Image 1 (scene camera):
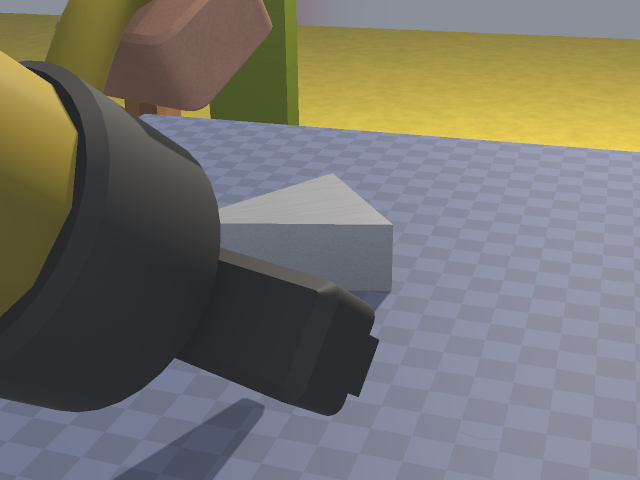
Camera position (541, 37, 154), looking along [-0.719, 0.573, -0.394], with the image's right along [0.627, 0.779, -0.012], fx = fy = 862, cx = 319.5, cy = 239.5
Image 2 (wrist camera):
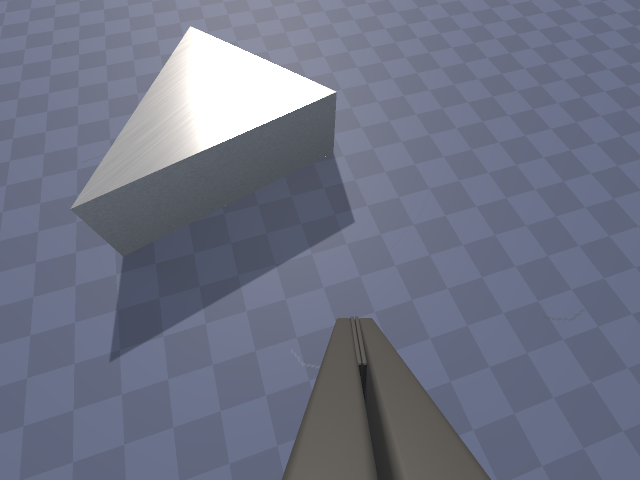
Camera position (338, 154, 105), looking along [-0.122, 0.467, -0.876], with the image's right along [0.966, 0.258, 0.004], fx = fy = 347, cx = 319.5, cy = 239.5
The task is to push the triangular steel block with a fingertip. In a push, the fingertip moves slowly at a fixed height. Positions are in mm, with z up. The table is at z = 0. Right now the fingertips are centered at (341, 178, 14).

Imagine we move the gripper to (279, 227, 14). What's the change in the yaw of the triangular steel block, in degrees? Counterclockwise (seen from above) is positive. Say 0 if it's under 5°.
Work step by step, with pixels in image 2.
The push goes from (353, 334) to (208, 151).
In image 2, it goes mostly up.
The center of mass is at (218, 131).
The push's line passes left of the center of mass.
Pushing up, left of the center of mass, turns it clockwise.
Answer: -18

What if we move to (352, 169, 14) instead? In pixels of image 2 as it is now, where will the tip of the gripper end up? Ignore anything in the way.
(388, 383)

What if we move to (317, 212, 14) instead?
(302, 209)

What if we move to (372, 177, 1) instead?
(457, 376)
